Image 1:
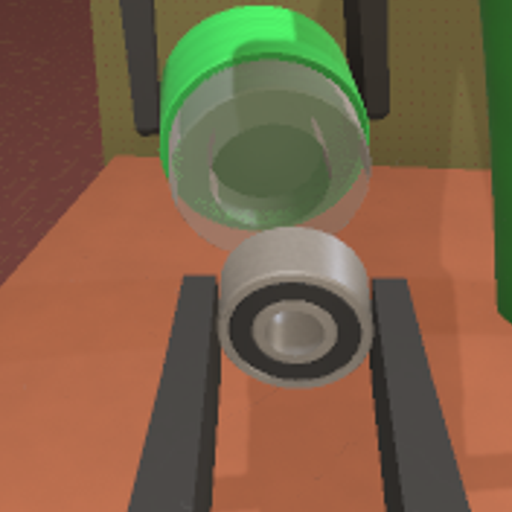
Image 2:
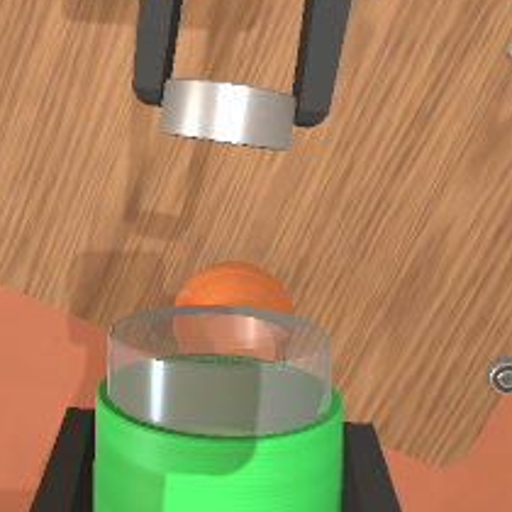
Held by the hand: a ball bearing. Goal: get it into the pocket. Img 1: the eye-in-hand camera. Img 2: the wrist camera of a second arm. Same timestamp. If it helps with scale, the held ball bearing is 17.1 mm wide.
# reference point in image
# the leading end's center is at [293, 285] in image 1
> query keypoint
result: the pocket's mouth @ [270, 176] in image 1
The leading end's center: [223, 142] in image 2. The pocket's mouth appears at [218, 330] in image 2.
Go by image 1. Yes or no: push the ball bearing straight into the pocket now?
No. Swing the ball bearing's tail end 7° to the right, pivoting on its leading end. Shift the ball bearing 3 mm further from the camera. Then slide it straight in.

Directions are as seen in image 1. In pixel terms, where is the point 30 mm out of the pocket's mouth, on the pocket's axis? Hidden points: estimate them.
[301, 339]

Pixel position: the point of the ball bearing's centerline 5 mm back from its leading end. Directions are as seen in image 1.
[294, 319]

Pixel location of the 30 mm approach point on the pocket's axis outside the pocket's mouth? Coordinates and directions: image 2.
[222, 104]

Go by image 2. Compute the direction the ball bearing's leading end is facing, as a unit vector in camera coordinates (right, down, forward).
[-0.14, 0.99, -0.03]

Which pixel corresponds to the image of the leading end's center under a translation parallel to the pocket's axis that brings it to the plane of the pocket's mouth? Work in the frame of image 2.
[219, 336]

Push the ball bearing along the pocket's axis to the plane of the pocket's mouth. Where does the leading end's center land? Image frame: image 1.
[269, 158]

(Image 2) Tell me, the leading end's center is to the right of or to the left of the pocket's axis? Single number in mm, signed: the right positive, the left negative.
0

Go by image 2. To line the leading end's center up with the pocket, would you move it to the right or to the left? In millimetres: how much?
0 mm
